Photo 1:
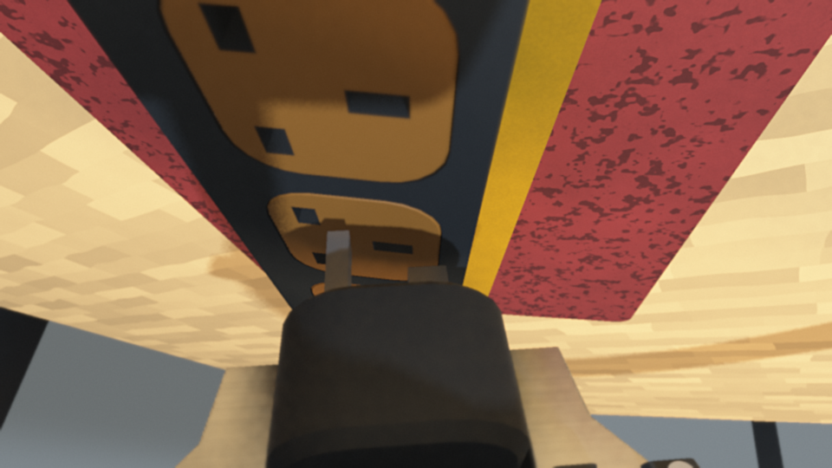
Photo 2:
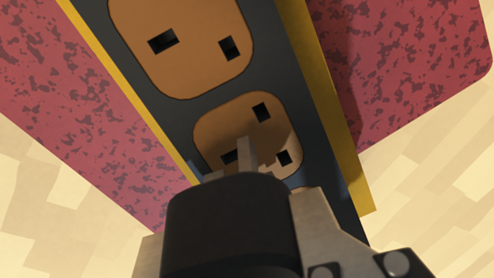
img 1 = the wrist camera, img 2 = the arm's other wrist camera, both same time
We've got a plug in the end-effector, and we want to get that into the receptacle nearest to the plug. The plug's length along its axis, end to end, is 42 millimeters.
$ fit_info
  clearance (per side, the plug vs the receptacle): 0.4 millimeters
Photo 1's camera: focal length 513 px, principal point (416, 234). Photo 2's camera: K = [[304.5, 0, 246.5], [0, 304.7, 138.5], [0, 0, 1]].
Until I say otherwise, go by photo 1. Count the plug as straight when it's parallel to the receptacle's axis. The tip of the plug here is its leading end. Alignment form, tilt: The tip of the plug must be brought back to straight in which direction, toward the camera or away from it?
The tip must be brought back 17.9° toward the camera.
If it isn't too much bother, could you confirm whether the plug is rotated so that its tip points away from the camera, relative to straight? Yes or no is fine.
Yes
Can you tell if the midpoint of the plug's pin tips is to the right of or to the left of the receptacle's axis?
right
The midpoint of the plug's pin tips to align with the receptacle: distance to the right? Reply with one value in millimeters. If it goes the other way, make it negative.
-8
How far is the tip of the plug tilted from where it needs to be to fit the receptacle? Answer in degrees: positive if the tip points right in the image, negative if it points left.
-8.4°
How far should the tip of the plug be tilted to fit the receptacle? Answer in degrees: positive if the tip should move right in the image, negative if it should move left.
+8.4°
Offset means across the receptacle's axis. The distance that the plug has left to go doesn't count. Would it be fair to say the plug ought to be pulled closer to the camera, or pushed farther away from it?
pushed
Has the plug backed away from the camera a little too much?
No
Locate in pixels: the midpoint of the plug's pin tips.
(390, 272)
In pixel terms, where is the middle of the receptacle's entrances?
(358, 244)
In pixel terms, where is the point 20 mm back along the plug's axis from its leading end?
(395, 358)
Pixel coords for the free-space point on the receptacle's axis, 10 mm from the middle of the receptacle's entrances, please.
(350, 287)
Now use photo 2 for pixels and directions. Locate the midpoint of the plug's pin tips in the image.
(234, 167)
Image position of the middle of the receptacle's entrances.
(250, 147)
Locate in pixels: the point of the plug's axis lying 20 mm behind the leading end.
(237, 218)
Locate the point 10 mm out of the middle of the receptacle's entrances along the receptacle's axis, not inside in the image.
(254, 161)
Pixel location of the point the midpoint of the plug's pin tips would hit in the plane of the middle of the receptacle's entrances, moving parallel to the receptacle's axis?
(233, 158)
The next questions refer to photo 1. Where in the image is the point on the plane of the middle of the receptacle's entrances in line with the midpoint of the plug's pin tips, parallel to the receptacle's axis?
(394, 245)
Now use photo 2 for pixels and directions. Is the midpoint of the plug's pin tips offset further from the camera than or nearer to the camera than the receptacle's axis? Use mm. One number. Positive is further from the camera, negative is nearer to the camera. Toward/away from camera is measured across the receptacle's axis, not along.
3
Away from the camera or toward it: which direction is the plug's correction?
Toward the camera.
